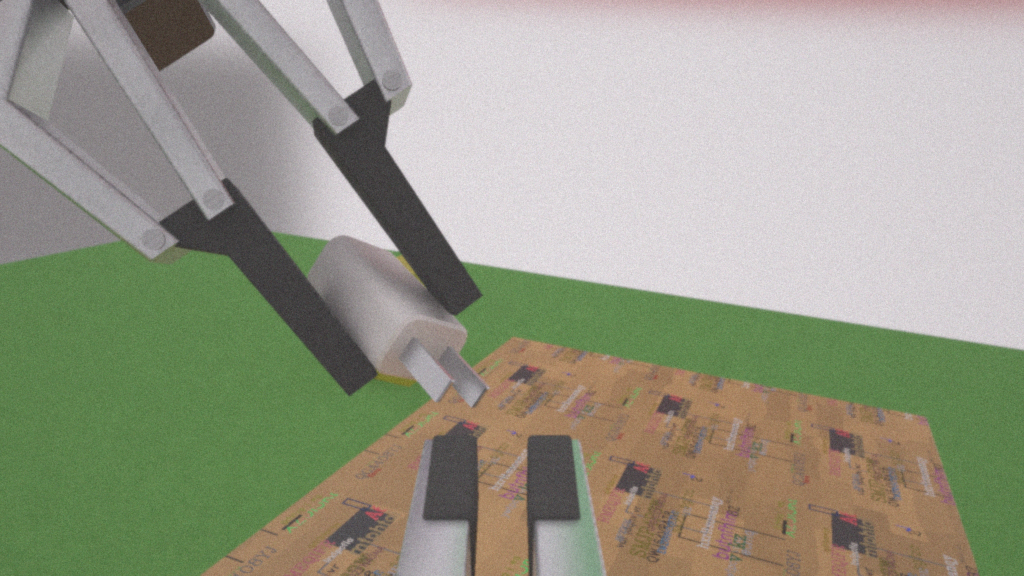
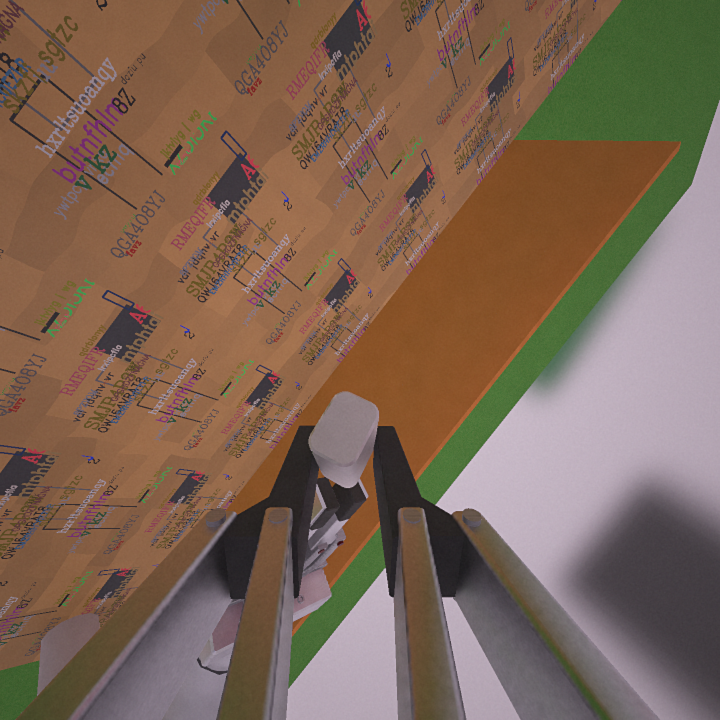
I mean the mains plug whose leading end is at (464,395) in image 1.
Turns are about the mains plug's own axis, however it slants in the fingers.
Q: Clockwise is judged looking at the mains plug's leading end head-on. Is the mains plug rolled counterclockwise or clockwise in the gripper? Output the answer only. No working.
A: Counterclockwise

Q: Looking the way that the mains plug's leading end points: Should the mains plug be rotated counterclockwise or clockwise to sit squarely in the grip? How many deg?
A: Counterclockwise, 28°

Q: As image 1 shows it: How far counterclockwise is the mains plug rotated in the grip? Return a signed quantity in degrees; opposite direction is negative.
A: 28

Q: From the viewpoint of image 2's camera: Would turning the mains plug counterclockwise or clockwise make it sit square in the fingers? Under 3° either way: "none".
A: Counterclockwise
